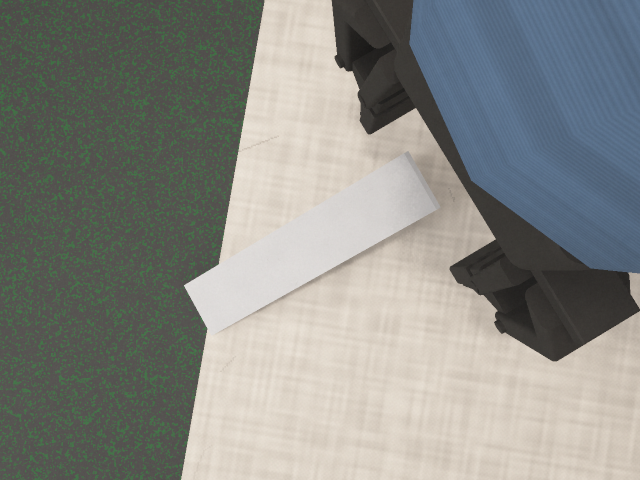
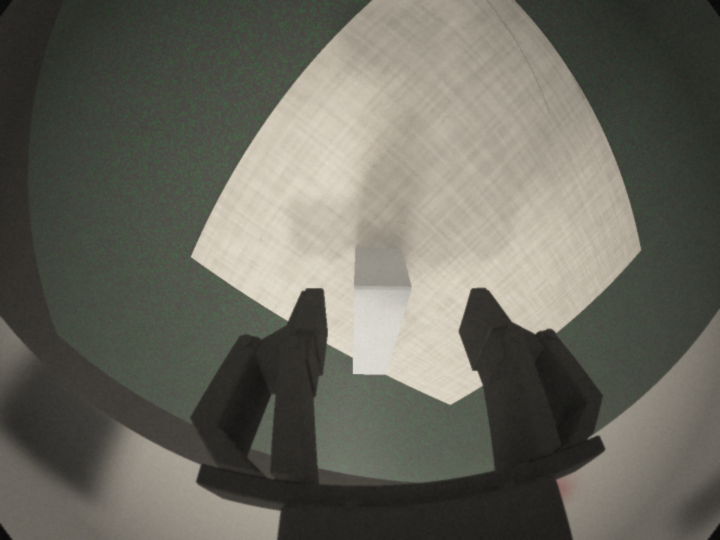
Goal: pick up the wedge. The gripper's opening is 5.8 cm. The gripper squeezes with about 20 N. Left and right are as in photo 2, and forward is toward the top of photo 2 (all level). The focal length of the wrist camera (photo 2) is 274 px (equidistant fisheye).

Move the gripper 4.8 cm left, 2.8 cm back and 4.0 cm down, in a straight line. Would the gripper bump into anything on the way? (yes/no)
yes
